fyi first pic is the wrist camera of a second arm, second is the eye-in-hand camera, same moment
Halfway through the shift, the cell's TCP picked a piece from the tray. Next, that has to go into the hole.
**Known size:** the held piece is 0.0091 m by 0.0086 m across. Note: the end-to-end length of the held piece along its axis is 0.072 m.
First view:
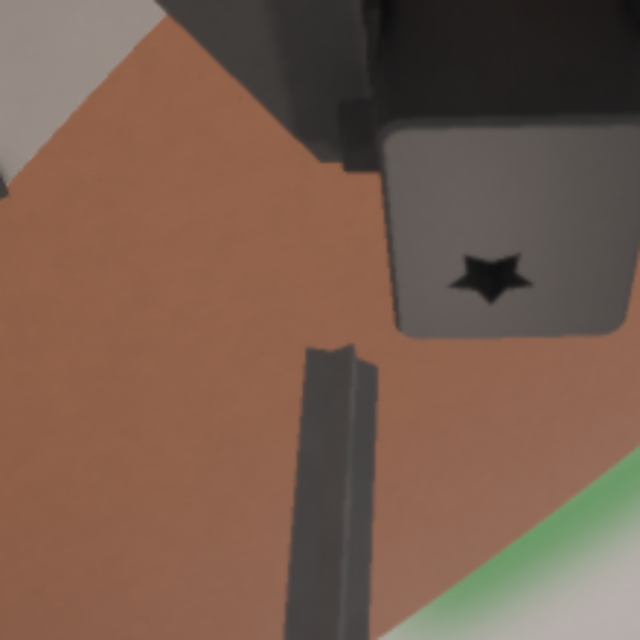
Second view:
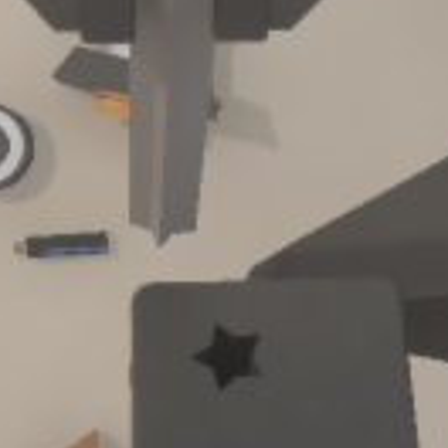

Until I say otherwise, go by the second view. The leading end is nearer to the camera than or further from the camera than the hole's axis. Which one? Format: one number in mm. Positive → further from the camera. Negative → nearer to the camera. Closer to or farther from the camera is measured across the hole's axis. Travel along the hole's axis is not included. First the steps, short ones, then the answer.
The second view: leading end at (163, 218), hole at (229, 356)
The first view: leading end at (338, 363), hole at (491, 277)
Let g be the gap along the axis, d the offset away from the second view's camera, and s the offset to the right in the second view
s ≈ -11.1 mm
In the second view it looks 16.2 mm out along the axis: 0.38 g + 0.92 d + 0.08 s = 16.2
In the first view it looks 9.2 mm out along the axis: 0.79 g - 0.12 d - 0.6 s = 9.2
Solving: g = 5.7 mm, d = 16.2 mm
So: 16.2
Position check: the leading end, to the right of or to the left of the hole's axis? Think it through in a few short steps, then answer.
Leading end at (163, 218), hole at (229, 356)
Gap along the axis ≈ 5.7 mm
Pushed straight in, it lands at (162, 237)
Its miss has a component of 82.4 px to the left
Scale that way ≈ 7.42 px/mm
Offset = 82.4 / 7.42 = 11.1 mm
So: left
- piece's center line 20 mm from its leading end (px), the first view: (328, 519)
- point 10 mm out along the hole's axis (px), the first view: (494, 352)
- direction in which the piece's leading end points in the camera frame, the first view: [0.02, -0.76, 0.65]
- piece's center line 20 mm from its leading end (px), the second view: (168, 139)
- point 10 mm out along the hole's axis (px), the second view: (236, 326)
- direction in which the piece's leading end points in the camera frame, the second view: [0.05, 0.57, 0.82]
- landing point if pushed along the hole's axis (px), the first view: (340, 323)
